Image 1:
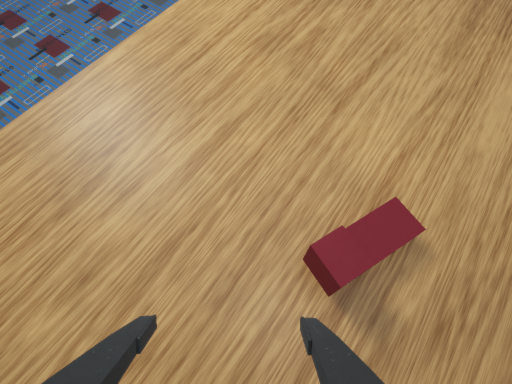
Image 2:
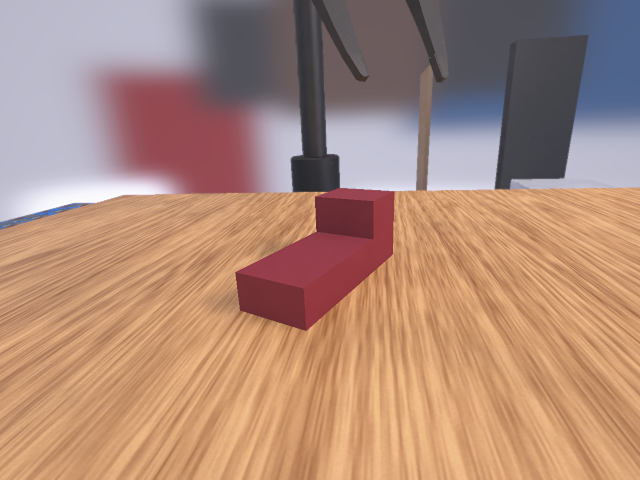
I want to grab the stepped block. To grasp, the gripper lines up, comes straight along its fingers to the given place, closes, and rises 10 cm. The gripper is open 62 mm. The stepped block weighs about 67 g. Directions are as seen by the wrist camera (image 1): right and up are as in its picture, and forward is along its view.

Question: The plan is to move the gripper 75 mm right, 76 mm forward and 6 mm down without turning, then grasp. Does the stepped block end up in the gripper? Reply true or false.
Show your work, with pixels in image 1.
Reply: Open fingertips: (303, 283) and (395, 284)
Their height above the table: 32 mm
Way in: clear.
The fingers overlap it by 7 mm from their tips.
They meet a corner or a slope.
That's too steep for friction to hold.
Answer: false
